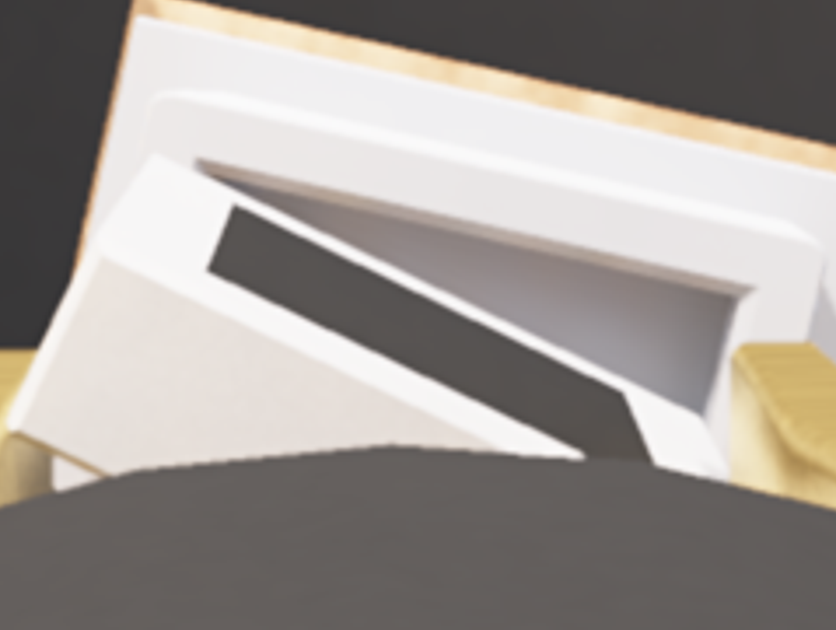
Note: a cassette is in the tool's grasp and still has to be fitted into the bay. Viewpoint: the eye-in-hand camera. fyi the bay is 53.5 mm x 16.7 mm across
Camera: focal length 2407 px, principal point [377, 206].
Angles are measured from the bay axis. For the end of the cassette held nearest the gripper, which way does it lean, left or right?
right

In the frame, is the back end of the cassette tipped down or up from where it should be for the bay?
down

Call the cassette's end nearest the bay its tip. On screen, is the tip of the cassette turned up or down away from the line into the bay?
up

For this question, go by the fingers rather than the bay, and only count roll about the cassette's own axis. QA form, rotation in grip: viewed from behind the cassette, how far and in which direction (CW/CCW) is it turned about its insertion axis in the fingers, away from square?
27° CW

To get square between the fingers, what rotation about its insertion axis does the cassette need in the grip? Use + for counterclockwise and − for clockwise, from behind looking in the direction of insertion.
27°

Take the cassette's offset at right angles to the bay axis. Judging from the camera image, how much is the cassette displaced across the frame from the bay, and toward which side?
3.9 mm toward the left

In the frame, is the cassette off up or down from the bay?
down

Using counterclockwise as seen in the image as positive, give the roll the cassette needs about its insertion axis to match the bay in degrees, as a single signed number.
14
